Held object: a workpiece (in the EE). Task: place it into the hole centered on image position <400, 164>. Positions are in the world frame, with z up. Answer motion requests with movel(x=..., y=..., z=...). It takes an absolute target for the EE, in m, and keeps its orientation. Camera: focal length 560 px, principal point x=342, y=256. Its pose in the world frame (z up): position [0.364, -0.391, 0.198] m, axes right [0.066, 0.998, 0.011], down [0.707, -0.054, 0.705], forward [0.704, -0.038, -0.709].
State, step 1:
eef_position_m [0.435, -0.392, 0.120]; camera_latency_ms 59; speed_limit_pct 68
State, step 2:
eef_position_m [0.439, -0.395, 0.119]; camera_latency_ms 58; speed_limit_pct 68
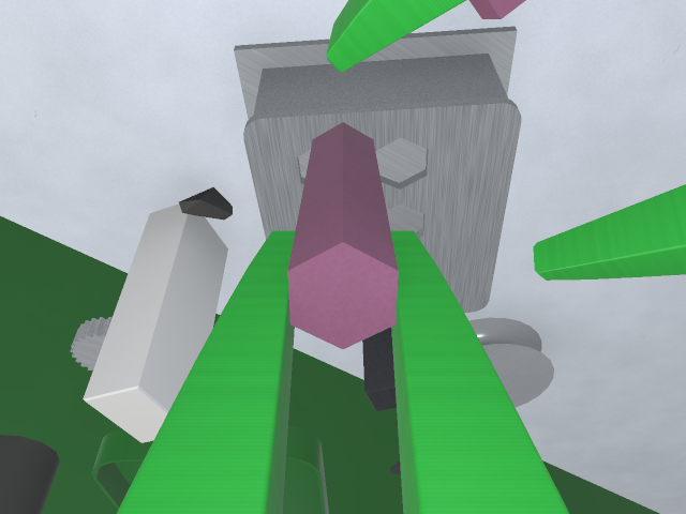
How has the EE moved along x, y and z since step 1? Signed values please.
[0.004, -0.003, -0.001]

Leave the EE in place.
movel(x=0.439, y=-0.395, z=0.119)

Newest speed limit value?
68%
